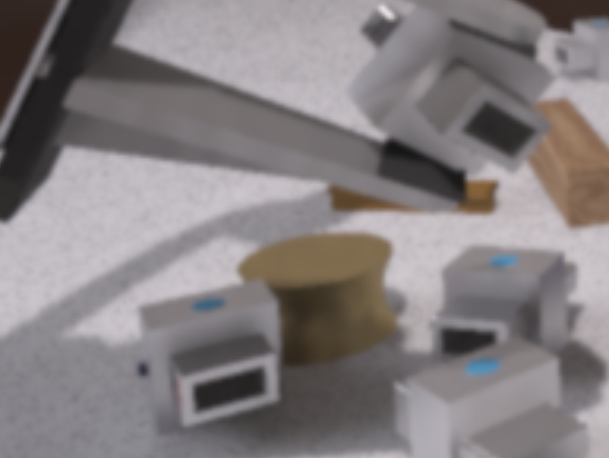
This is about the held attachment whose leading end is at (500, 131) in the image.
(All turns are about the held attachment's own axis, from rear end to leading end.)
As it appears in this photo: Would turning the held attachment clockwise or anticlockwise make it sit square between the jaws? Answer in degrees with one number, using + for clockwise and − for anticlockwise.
-16

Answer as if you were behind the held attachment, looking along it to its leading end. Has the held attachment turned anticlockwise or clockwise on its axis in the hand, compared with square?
Anticlockwise

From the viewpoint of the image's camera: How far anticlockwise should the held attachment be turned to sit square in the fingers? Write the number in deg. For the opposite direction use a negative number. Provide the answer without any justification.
16
